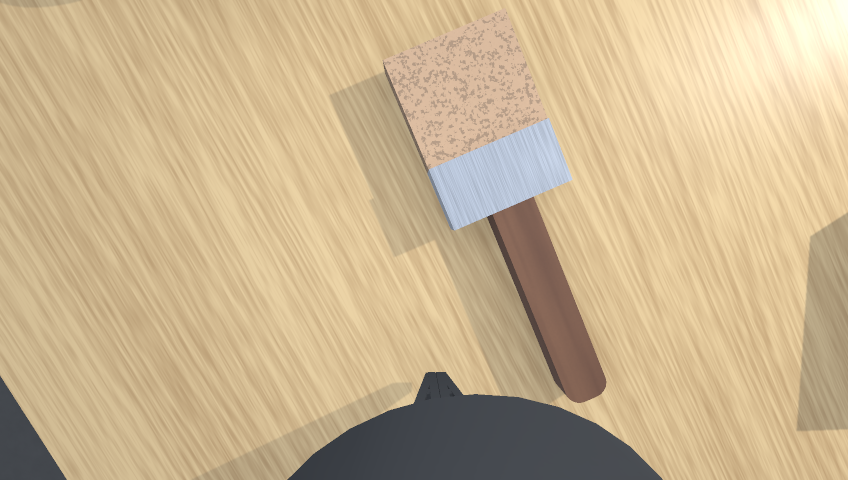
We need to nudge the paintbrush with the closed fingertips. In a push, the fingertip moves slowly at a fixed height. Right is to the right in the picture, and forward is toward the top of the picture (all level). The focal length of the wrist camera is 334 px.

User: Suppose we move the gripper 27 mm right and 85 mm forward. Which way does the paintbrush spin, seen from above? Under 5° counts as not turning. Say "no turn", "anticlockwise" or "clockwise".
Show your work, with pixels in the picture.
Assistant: The push goes from (435, 376) to (503, 175).
In the picture, it goes mostly up.
The center of mass is at (502, 189).
The push's line passes through the center of mass.
Pushing up, through the center of mass, slides it with almost no turn.
Answer: no turn
